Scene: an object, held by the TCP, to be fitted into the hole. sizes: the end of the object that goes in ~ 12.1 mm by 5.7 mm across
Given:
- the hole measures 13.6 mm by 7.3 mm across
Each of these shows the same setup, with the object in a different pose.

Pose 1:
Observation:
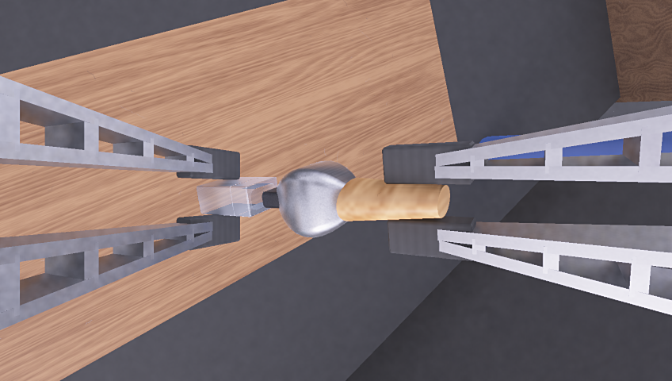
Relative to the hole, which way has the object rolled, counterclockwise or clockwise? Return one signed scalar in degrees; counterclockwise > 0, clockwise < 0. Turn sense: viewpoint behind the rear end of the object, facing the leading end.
0

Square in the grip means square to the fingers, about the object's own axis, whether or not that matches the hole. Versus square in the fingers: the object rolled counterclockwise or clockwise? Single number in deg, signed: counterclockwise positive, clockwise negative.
0

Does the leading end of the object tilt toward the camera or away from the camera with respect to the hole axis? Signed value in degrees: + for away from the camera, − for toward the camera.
0

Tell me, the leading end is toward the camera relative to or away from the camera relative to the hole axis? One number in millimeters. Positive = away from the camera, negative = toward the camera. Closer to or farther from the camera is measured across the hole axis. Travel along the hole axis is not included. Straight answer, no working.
0.0
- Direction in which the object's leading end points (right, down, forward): [-0.88, -0.01, 0.48]

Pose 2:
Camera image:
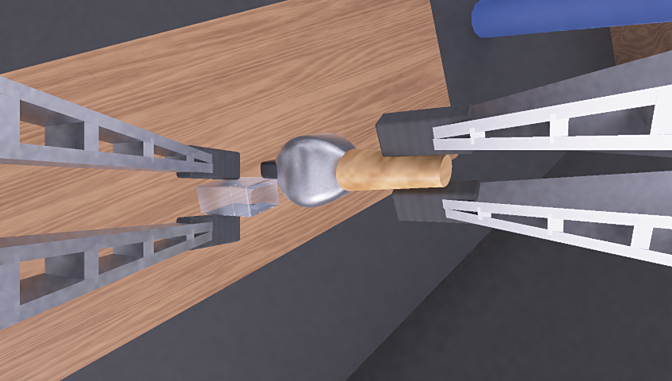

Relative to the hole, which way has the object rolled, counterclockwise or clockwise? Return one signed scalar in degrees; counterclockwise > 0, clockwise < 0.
-2

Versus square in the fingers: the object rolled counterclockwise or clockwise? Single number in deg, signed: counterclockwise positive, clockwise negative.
-23

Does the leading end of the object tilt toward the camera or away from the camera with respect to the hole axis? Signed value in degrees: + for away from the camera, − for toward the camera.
0

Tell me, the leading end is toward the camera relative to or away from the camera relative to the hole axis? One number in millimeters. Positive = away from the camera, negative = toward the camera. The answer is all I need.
-1.9
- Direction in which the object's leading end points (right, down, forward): [-0.88, -0.04, 0.47]

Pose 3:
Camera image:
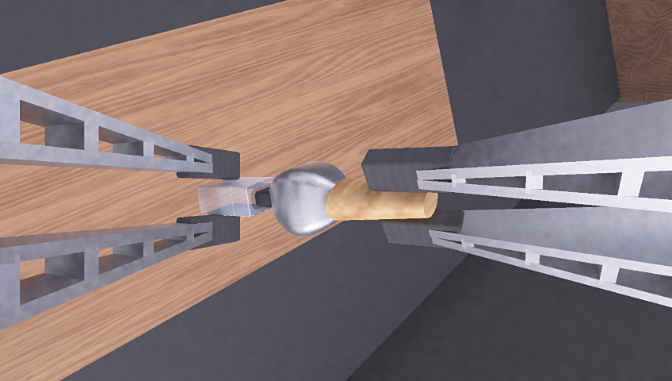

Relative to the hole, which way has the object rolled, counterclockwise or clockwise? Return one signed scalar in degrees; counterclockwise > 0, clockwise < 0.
0

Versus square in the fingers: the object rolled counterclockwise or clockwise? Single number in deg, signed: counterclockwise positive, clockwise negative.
-29

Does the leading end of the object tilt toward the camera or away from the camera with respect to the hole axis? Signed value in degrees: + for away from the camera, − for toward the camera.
0

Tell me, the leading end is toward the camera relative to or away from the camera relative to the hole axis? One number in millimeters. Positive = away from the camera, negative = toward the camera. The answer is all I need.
0.7
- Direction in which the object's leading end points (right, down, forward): [-0.88, -0.02, 0.48]

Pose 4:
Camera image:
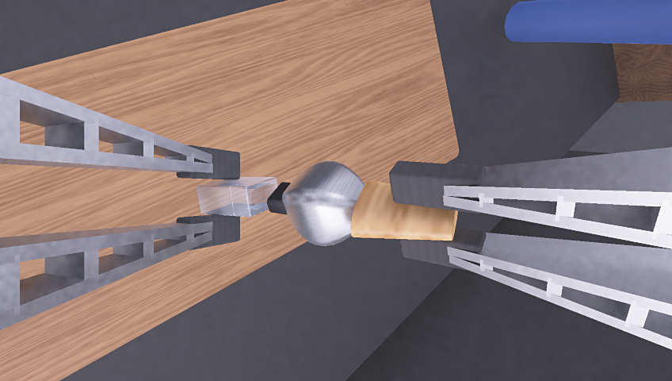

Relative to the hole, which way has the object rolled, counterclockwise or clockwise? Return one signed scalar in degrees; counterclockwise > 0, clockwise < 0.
22

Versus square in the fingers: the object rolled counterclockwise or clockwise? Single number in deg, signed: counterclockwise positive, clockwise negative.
1

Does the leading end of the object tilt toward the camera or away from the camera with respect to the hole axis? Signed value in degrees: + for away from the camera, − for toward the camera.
-6

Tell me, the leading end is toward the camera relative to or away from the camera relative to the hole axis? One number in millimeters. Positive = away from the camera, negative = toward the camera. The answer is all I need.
-1.6
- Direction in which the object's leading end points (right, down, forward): [-0.92, -0.10, 0.39]
